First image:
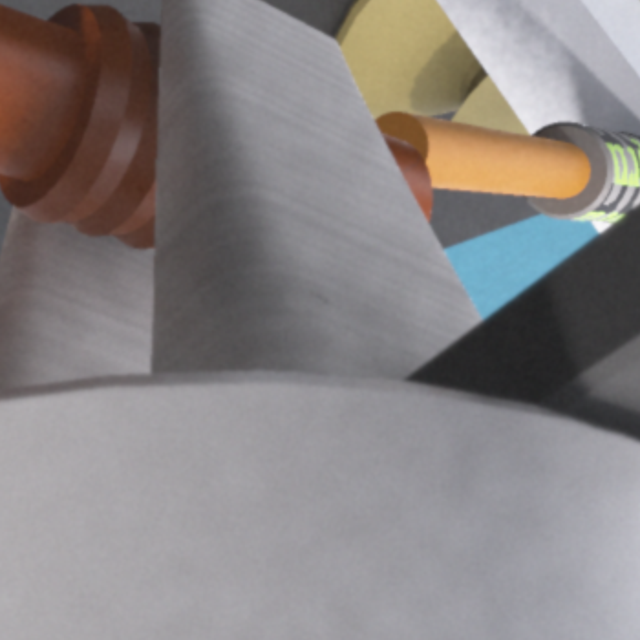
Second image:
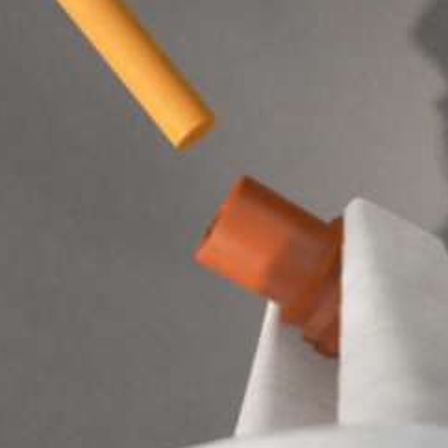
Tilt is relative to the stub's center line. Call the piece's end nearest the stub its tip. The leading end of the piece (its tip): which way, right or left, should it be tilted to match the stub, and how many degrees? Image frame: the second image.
Right, 21°
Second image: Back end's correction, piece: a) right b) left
b
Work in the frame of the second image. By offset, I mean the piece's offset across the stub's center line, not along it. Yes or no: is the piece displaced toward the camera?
Yes
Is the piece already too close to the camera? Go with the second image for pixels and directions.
Yes
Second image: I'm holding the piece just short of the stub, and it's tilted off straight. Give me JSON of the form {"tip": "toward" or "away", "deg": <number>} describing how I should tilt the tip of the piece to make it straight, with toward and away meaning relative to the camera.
{"tip": "away", "deg": 13}
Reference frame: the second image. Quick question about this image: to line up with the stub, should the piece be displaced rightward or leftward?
It should be displaced rightward.
